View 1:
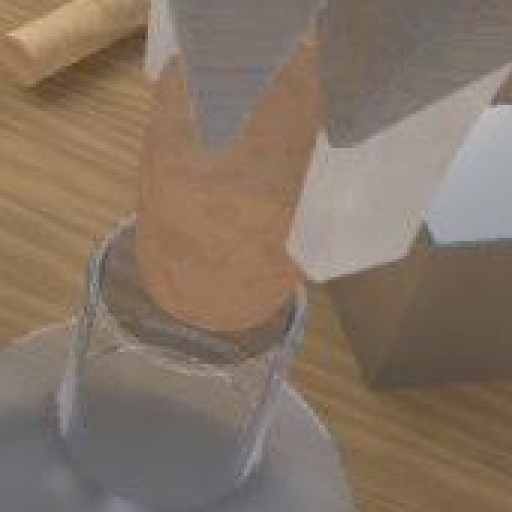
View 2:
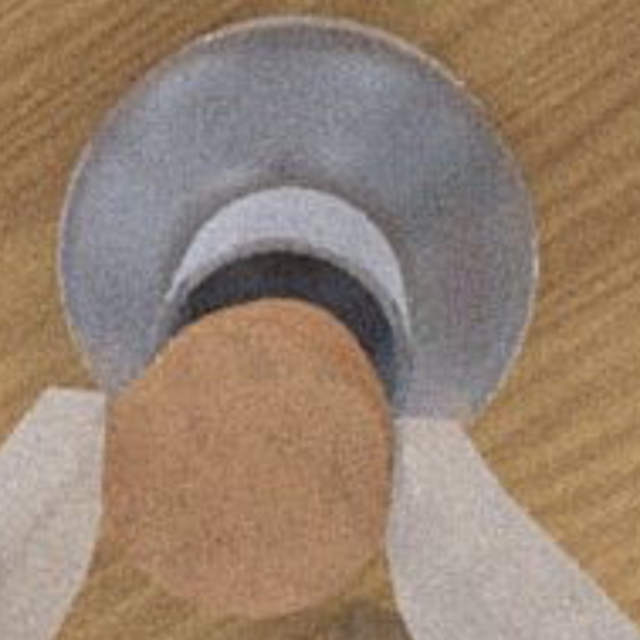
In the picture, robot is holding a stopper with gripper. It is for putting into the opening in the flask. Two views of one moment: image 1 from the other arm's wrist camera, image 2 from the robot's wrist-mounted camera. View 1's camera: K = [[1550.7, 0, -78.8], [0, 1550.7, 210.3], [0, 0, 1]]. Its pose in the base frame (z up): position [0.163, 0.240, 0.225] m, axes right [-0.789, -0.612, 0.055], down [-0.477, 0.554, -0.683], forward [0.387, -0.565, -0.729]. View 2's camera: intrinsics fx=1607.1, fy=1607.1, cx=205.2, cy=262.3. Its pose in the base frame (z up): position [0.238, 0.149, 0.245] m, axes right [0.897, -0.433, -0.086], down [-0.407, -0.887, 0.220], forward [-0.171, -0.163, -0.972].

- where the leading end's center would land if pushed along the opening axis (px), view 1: [207, 281]
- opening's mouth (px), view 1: [197, 285]
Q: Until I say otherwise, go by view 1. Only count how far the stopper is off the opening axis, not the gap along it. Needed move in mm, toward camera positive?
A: 1.3 mm
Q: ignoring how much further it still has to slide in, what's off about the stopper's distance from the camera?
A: it's too far
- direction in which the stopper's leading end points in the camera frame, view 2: [0.16, -0.21, 0.96]
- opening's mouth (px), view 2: [280, 365]
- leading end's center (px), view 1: [211, 268]
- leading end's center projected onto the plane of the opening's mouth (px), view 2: [281, 379]
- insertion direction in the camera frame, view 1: [-0.05, 0.68, 0.73]
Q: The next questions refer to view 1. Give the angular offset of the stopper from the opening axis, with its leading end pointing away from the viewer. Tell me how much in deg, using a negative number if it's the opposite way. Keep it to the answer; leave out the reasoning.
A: 3
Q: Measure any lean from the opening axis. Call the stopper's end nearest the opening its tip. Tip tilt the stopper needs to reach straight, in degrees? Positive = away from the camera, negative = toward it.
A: -3°
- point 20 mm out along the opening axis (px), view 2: [272, 421]
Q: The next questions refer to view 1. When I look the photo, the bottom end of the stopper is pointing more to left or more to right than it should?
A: left
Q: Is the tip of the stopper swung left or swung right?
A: It's swung left.
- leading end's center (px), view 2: [280, 386]
